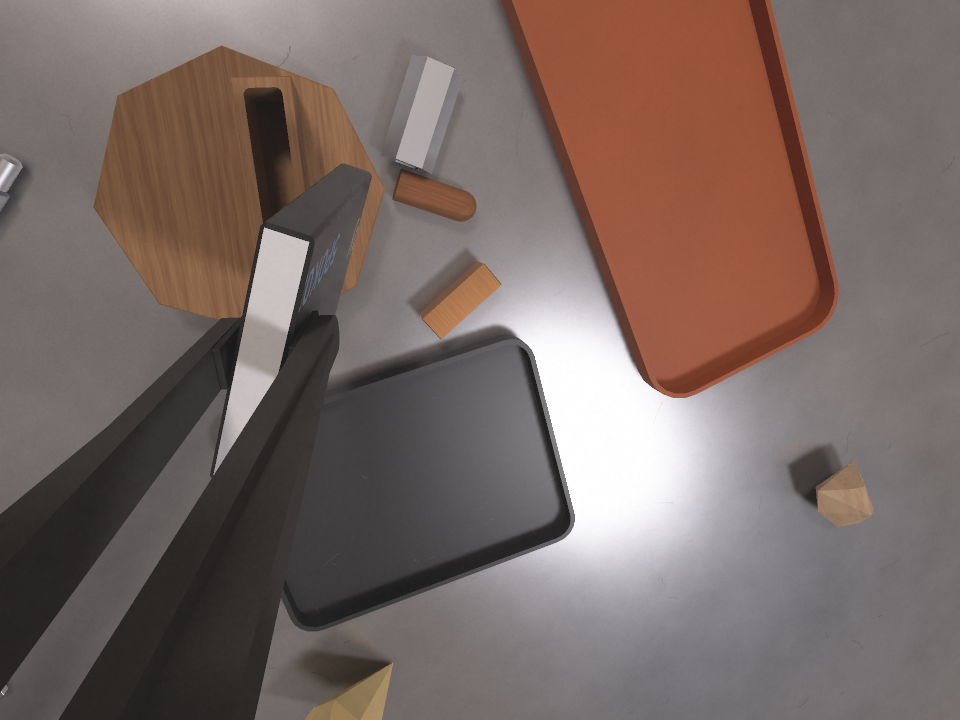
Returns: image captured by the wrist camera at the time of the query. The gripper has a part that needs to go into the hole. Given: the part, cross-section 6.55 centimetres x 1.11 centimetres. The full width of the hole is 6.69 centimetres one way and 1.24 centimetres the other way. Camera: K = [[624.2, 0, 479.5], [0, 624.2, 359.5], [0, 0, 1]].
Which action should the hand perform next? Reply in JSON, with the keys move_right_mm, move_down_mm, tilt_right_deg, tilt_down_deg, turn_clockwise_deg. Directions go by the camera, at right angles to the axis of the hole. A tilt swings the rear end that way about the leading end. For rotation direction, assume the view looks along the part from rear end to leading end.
{"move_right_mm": -17.7, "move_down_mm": -22.7, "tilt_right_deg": 11, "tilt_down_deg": -10, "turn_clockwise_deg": -22}
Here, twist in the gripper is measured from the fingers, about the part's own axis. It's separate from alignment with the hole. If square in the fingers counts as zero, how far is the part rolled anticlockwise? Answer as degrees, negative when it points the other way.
-20
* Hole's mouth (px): [277, 191]
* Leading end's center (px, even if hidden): [333, 259]
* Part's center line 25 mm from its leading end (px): [318, 281]
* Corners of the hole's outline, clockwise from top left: [242, 88], [281, 86], [308, 286], [272, 289]
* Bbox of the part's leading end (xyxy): [300, 163, 370, 344]
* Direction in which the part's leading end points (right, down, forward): [-0.02, -0.42, 0.91]
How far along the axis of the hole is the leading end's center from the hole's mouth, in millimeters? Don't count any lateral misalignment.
Unclear when looking along the axis: probably 0 to 19 mm. A look from the side would settle it.
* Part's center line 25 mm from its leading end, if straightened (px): [332, 267]
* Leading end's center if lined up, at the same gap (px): [274, 191]
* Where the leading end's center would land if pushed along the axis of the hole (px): [333, 257]
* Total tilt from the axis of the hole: 15°
